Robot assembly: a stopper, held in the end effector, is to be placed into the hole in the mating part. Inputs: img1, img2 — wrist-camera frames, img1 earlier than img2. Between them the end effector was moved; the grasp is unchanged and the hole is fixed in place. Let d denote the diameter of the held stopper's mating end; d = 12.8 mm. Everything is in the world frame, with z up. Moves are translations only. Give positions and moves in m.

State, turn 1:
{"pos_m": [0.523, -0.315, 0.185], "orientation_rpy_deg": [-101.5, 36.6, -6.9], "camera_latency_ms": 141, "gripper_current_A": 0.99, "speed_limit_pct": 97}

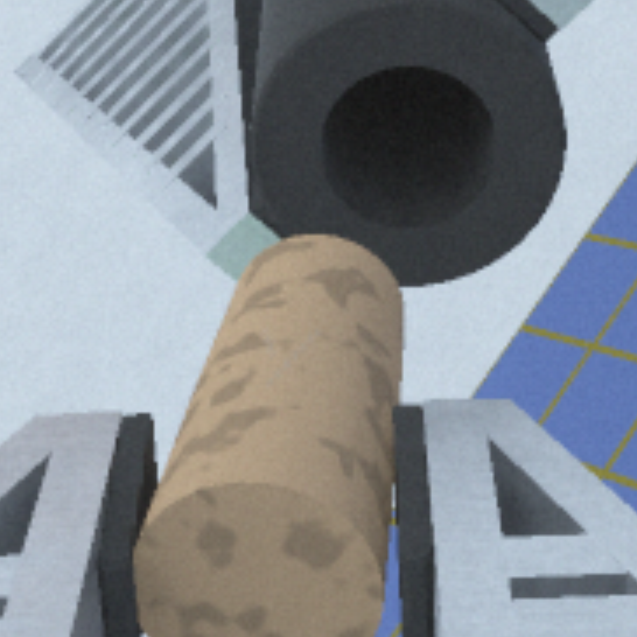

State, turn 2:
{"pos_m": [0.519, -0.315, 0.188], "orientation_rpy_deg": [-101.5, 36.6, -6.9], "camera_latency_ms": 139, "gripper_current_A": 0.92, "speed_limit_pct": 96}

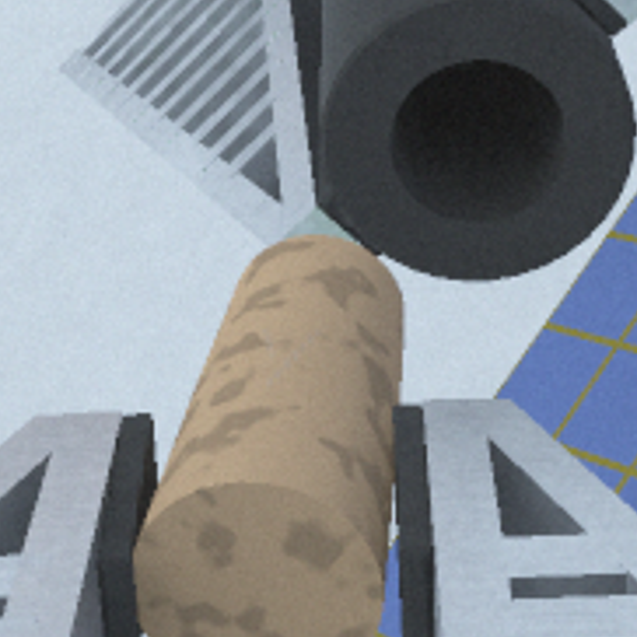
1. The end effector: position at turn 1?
[0.523, -0.315, 0.185]
